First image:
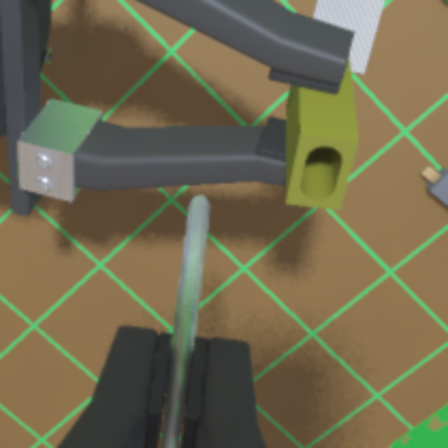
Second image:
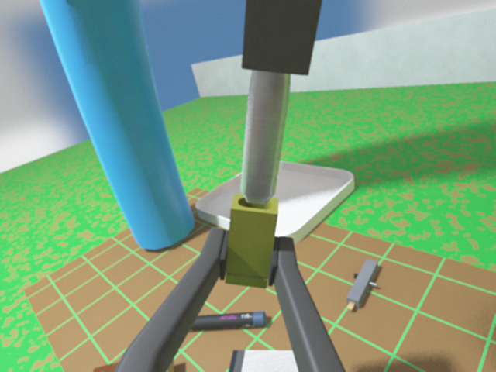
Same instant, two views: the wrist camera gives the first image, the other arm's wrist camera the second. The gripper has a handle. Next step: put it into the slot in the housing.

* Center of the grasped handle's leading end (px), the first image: [199, 207]
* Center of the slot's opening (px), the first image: [321, 173]
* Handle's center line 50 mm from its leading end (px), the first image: [176, 392]
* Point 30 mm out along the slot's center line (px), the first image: [325, 262]
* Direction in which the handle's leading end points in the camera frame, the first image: [0.10, -0.64, 0.76]
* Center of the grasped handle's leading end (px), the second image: [256, 201]
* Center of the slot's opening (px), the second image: [255, 203]
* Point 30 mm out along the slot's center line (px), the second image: [263, 138]
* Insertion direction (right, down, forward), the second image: [-0.09, 0.87, 0.48]
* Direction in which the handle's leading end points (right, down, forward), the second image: [-0.08, 0.88, 0.48]
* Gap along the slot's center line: 17.2 mm
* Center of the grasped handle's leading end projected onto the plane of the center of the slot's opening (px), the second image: [251, 241]
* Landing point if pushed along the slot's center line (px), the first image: [205, 160]
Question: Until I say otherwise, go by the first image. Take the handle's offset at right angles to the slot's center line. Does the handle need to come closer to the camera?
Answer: No.
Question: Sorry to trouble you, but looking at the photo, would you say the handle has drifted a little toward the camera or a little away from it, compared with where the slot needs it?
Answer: toward
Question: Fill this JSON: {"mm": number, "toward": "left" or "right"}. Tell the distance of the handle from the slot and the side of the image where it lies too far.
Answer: {"mm": 26.5, "toward": "left"}
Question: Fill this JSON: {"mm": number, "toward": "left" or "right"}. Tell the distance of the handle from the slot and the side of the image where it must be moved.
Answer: {"mm": 26.5, "toward": "right"}
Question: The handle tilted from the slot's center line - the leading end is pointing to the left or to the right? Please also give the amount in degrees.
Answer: 0°
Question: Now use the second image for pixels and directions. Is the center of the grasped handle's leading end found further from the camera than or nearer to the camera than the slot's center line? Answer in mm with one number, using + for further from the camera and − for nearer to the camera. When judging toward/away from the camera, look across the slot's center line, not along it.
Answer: -26.7
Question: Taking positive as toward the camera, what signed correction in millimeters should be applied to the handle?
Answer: -26.7 mm
